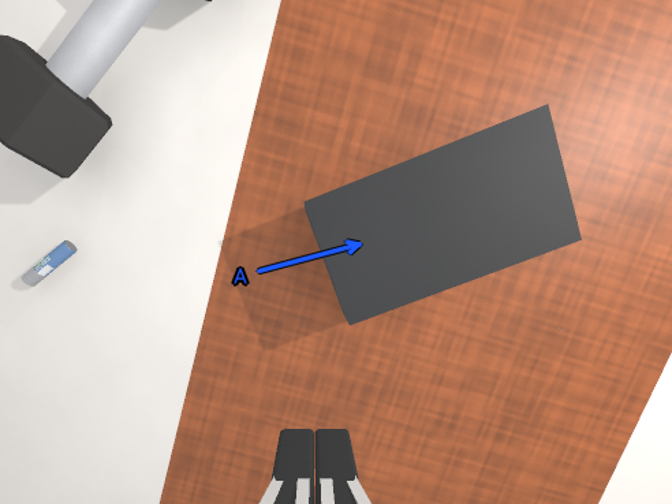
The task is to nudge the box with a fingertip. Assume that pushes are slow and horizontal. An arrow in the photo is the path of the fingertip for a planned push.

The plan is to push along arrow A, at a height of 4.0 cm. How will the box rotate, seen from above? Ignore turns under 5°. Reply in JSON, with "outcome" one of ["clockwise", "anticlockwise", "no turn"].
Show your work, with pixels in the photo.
The push goes from (259, 271) to (359, 244).
In the photo, it goes mostly right.
The center of mass is at (430, 224). Projected to the push's height, it's at (438, 222).
The push's line passes through the center of mass.
Pushing right, through the center of mass, slides it with almost no turn.
Answer: {"outcome": "no turn"}
